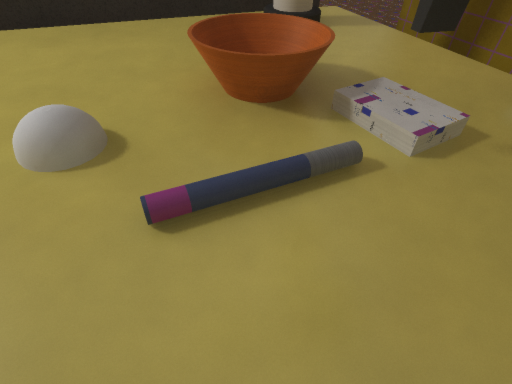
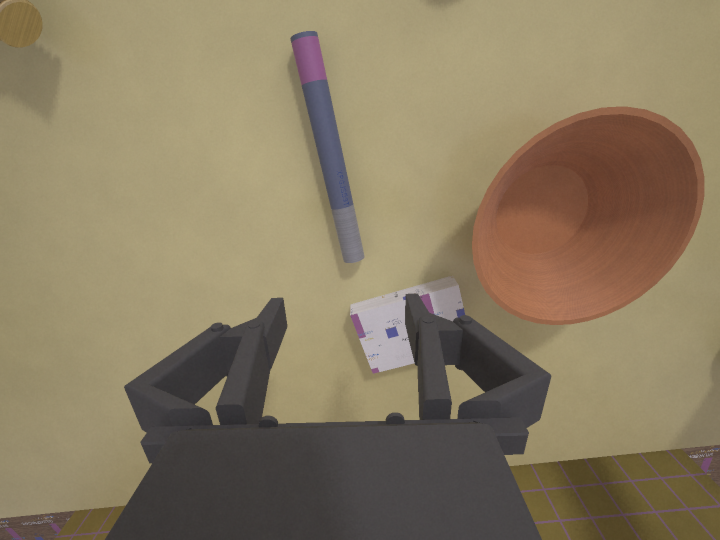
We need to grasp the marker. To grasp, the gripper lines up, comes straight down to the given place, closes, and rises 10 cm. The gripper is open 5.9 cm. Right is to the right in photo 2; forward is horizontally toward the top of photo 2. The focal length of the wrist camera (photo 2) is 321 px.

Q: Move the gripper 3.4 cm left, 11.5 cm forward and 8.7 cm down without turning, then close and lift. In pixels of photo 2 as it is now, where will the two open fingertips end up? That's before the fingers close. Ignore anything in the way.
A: [242, 72] and [340, 68]

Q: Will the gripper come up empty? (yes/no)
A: no

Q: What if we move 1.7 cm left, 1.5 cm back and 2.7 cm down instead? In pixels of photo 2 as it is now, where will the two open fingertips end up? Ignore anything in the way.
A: [269, 310] and [369, 307]

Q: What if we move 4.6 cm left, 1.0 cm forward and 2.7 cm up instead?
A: [155, 326] and [301, 322]
